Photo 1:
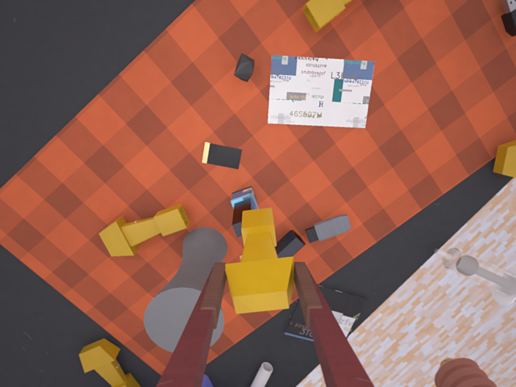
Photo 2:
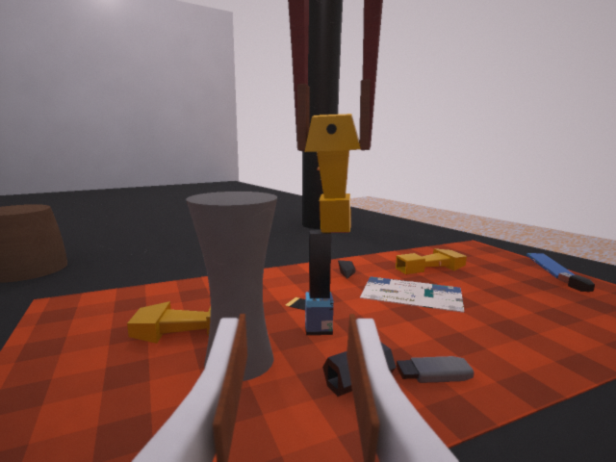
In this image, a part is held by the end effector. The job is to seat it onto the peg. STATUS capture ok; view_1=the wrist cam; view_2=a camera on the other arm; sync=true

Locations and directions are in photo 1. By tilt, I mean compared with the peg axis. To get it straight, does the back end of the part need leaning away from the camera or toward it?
Toward the camera

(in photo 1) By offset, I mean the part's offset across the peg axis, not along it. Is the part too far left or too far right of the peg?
right

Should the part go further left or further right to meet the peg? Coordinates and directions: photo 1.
left

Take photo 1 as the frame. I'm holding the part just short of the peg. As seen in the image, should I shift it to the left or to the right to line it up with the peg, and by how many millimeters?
To the left, 10.0 mm

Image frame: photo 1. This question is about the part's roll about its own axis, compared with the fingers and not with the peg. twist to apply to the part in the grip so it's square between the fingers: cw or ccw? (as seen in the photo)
cw

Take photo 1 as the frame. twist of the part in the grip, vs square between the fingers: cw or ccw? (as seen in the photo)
ccw

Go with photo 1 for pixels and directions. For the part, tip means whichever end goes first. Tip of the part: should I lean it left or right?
Left.

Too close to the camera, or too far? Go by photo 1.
Too close.

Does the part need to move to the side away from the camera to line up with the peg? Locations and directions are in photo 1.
Yes

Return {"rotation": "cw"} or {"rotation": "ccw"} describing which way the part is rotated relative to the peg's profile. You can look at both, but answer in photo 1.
{"rotation": "cw"}
